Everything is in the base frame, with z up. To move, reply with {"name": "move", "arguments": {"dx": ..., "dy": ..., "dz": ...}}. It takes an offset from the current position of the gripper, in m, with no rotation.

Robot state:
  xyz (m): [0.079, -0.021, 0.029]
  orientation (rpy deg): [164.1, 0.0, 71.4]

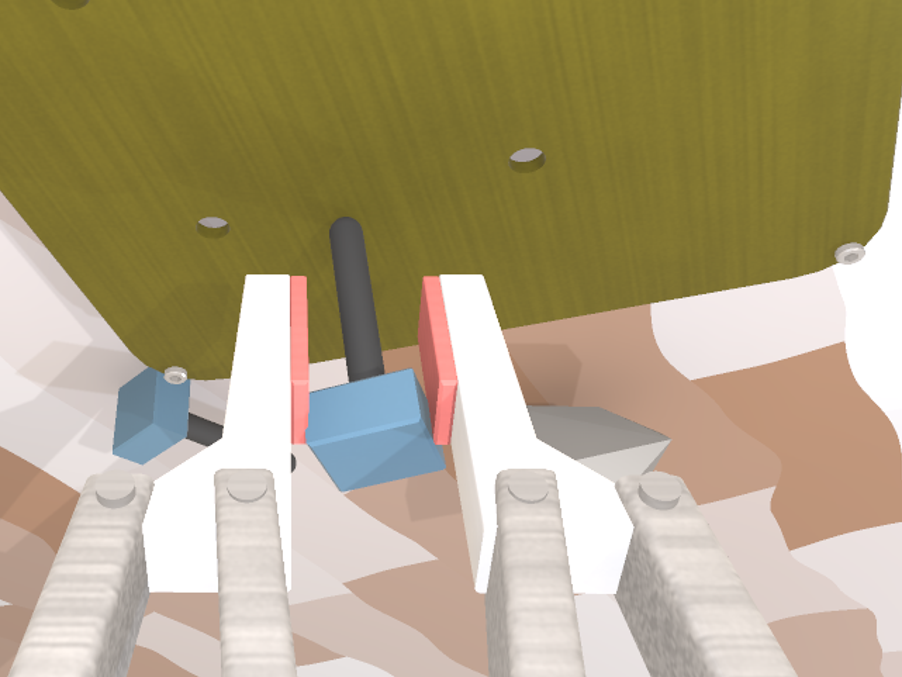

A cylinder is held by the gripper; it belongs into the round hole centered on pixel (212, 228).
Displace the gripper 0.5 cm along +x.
{"name": "move", "arguments": {"dx": 0.005, "dy": 0.000, "dz": 0.000}}

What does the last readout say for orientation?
[164.1, 0.0, 71.4]

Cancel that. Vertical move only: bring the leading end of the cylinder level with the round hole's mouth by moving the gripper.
{"name": "move", "arguments": {"dx": 0.000, "dy": 0.000, "dz": 0.000}}
